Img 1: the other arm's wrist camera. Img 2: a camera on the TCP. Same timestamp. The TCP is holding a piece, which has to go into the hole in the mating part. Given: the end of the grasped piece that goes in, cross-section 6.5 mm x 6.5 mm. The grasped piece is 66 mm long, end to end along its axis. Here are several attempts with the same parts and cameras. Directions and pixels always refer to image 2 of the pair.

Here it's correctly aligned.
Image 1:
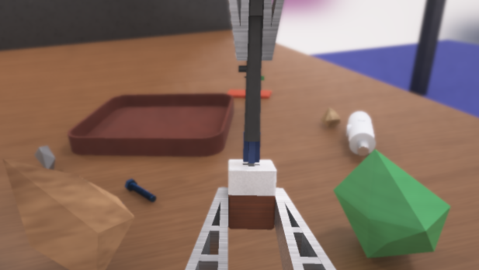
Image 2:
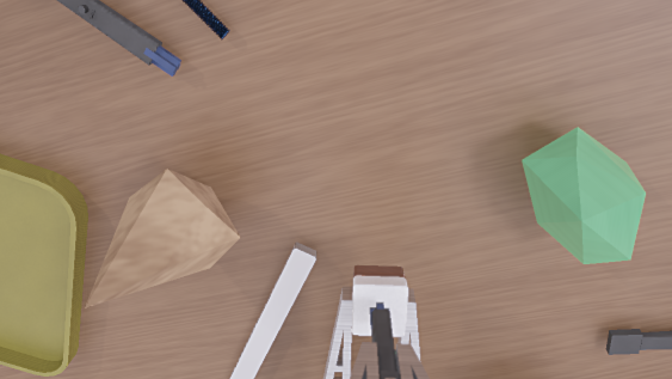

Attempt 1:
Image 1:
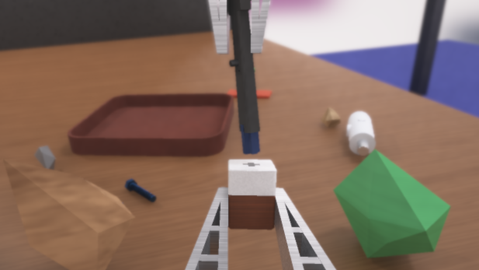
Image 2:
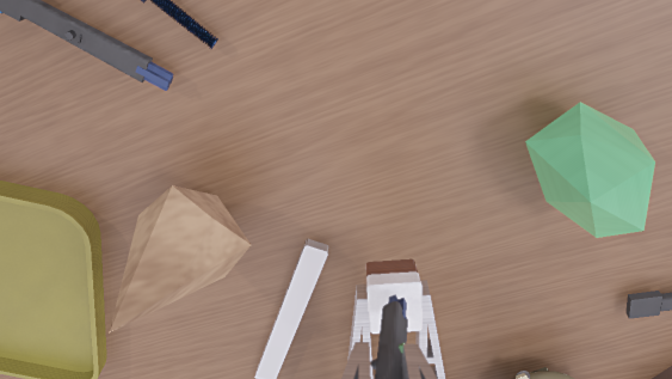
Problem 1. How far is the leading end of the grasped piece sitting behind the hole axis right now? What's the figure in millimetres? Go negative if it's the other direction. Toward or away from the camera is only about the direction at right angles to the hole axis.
-3.7
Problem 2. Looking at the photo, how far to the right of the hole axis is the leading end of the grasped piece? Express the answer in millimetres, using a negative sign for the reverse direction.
0.7
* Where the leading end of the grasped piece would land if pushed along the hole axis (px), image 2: (395, 298)
